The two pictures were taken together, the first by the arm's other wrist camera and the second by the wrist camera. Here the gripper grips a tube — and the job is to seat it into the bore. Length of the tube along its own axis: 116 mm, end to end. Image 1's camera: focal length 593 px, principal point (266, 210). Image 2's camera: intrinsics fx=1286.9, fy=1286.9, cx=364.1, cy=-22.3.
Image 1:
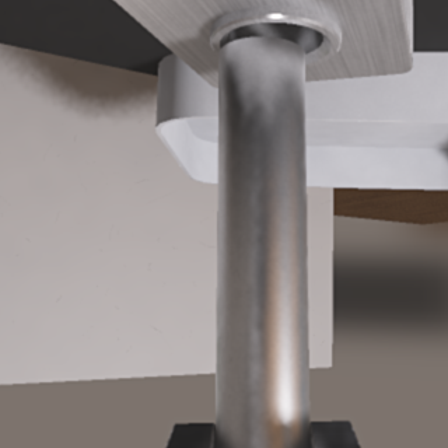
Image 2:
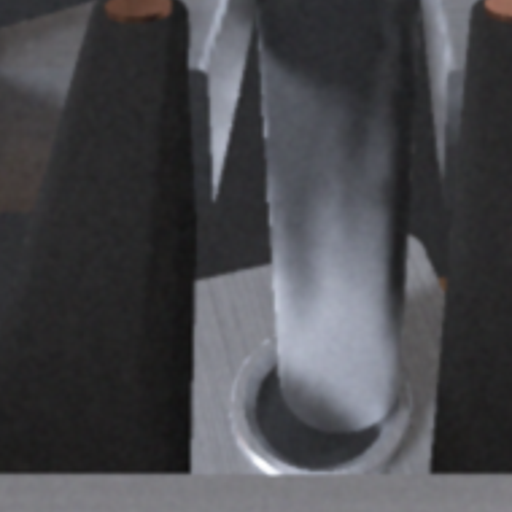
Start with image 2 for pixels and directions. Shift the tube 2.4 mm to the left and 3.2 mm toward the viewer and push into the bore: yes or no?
Yes. It's already straight, so go ahead.
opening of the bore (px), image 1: (275, 47)
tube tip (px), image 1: (261, 55)
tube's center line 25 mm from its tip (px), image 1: (262, 185)
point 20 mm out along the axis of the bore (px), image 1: (273, 153)
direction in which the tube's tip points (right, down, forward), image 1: [0.00, -0.99, 0.15]
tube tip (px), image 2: (340, 376)
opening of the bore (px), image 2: (321, 399)
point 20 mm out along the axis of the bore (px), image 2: (323, 309)
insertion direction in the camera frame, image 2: [-0.04, 0.76, 0.65]
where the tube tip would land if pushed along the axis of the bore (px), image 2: (340, 378)
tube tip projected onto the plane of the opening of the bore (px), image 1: (262, 53)

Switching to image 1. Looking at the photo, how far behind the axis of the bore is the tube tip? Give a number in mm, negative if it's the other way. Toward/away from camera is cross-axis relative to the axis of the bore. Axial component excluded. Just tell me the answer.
3.1

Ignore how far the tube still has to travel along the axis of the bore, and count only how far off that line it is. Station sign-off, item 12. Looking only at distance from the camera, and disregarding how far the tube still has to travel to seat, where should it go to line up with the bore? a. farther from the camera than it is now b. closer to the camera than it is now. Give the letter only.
b
